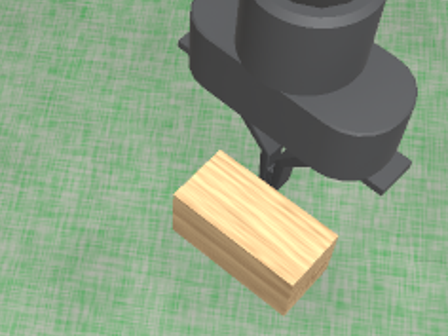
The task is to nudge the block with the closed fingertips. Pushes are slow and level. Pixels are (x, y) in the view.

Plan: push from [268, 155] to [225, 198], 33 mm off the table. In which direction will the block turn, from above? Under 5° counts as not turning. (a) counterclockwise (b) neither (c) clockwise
a
